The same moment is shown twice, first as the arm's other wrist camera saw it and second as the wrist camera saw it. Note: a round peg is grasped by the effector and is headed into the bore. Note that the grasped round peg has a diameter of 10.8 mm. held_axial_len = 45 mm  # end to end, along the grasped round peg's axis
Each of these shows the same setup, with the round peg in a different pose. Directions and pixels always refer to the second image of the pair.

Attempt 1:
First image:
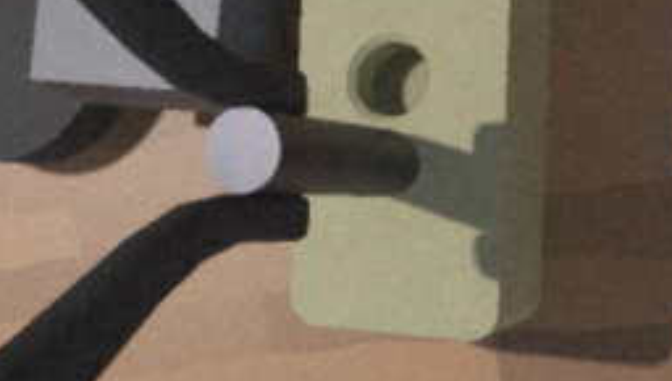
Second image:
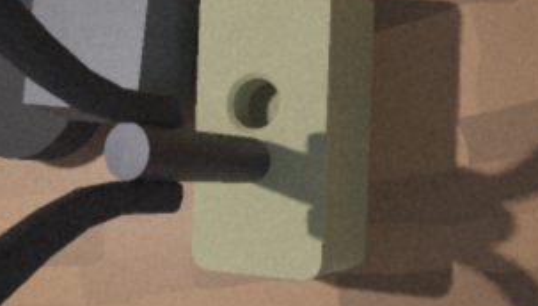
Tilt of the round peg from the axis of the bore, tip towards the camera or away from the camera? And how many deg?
Towards, 6°
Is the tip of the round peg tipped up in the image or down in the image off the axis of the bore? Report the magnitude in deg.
Up, 1°
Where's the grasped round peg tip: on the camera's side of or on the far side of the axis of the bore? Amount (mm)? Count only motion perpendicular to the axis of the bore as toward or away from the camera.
Camera's side, 3 mm
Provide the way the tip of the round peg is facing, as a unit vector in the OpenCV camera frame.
[0.62, 0.01, 0.79]

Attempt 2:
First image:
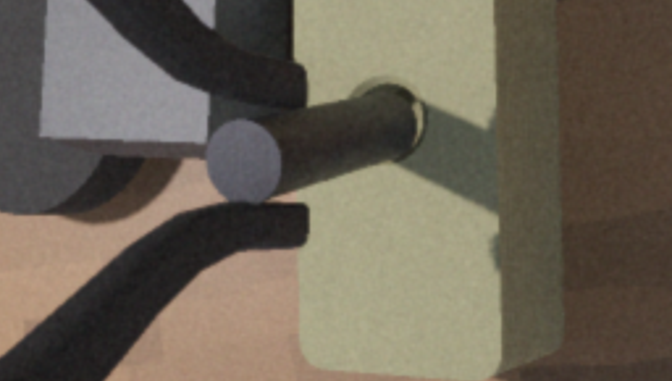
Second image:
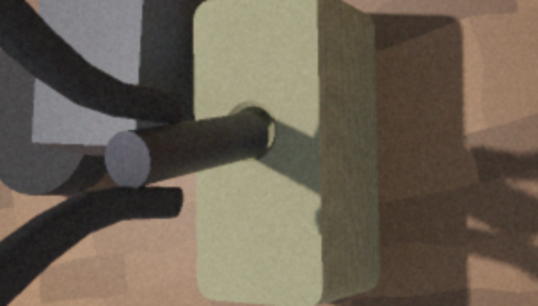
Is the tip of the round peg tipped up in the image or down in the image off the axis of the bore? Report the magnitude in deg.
Up, 9°
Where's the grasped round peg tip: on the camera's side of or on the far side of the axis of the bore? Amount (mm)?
Camera's side, 2 mm
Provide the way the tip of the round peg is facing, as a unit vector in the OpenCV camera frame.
[0.61, -0.15, 0.78]

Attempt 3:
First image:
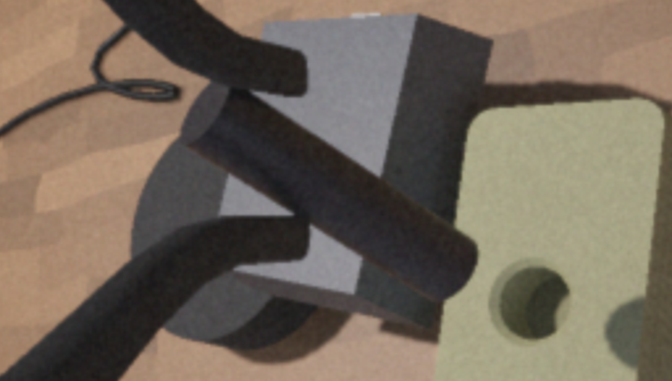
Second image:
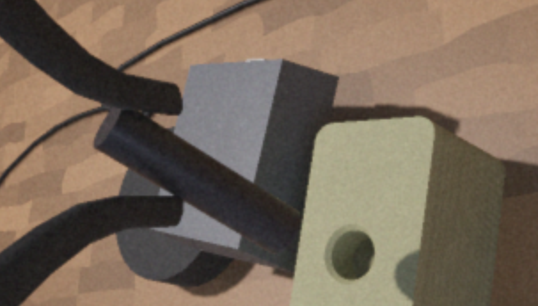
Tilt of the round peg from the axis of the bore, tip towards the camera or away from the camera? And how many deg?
Towards, 20°
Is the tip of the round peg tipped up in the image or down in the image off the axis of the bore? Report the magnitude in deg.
Down, 13°
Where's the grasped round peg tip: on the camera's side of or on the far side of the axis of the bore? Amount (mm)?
Camera's side, 2 mm
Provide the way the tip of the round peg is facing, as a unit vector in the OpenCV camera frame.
[0.82, 0.48, 0.30]

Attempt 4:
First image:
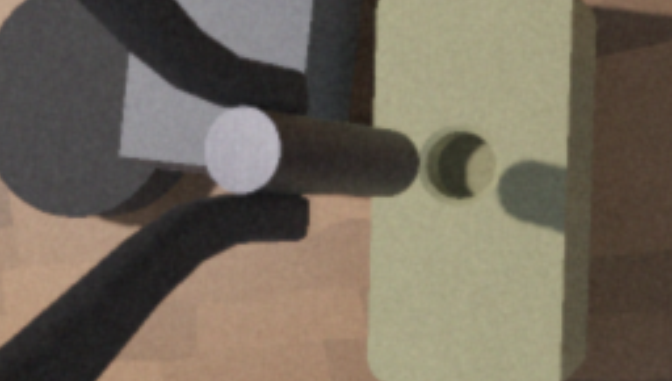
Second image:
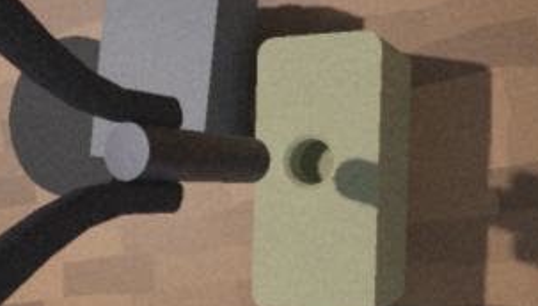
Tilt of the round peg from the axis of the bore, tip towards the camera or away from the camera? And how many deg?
Towards, 7°
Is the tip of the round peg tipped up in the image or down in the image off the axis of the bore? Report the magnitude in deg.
Down, 1°
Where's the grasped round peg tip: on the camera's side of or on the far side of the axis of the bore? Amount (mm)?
Far side, 5 mm
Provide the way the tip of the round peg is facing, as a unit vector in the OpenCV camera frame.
[0.62, 0.01, 0.79]

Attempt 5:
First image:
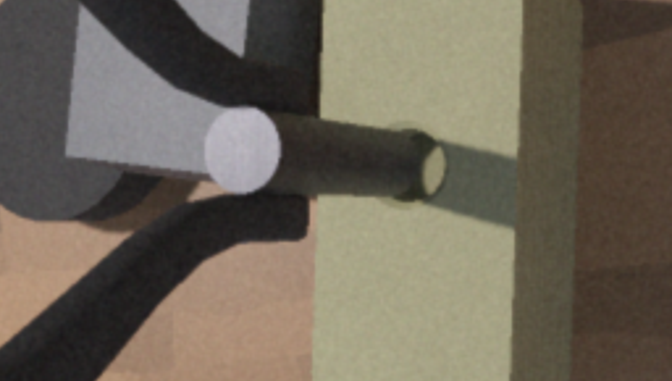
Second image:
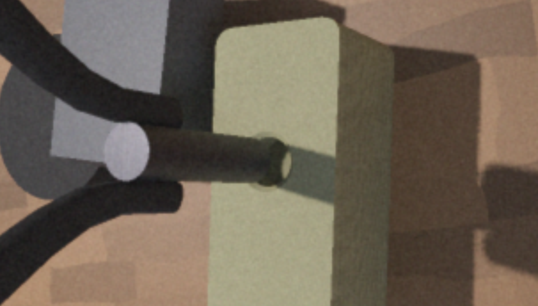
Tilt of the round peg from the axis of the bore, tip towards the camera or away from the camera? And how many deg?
0°
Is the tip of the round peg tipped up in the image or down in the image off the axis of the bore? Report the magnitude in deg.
0°
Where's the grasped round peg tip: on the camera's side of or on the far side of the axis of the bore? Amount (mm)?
0 mm
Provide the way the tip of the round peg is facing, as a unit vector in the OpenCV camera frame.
[0.62, 0.01, 0.79]

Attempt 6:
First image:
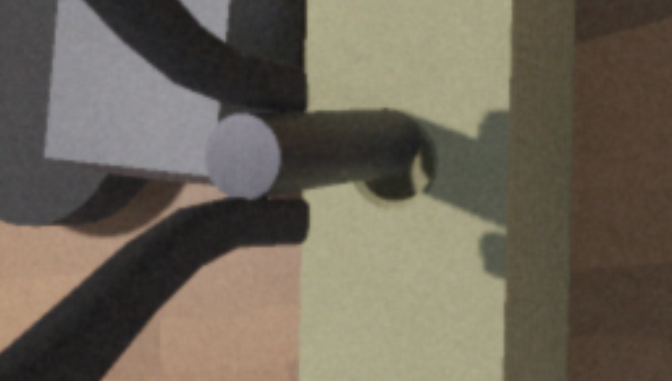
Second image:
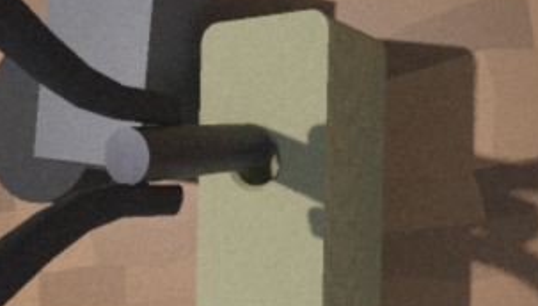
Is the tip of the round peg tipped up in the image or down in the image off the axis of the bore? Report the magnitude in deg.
Up, 5°
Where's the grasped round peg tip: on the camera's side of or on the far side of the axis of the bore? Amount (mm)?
Far side, 1 mm
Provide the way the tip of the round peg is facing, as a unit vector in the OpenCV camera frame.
[0.62, -0.08, 0.78]
